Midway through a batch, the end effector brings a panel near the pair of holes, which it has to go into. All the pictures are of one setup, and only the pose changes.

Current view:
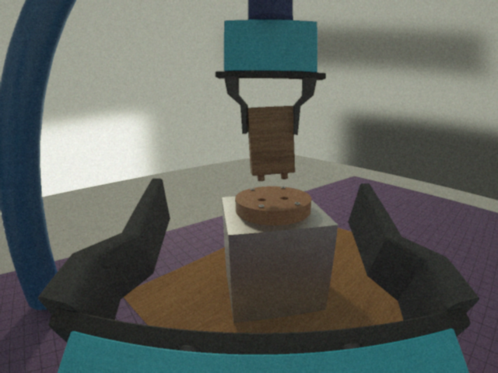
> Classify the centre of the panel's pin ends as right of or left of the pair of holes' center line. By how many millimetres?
Left, 0.6 mm
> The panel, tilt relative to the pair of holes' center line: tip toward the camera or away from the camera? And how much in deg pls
Toward, 1°
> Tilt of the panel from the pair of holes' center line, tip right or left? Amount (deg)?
Right, 3°
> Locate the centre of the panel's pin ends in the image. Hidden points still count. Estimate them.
(272, 179)

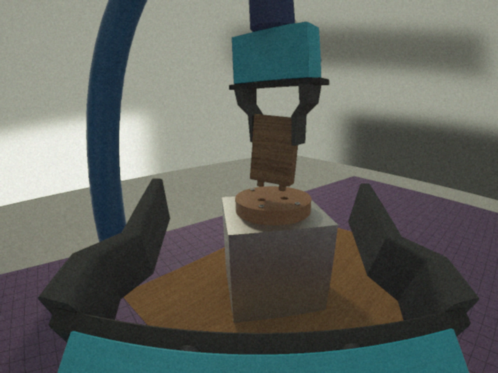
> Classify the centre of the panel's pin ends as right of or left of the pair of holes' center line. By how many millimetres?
Left, 2.4 mm
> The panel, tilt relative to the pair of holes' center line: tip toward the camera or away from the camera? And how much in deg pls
Toward, 1°
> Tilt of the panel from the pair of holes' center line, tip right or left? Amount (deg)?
Left, 5°
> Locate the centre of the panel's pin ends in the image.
(271, 188)

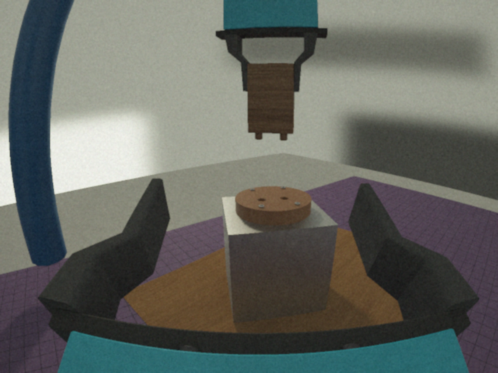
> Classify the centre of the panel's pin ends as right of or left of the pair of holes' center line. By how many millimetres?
Left, 2.5 mm
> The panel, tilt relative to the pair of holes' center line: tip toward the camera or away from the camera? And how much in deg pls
Away, 2°
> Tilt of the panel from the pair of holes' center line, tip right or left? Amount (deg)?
Left, 1°
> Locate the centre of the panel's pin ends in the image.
(271, 139)
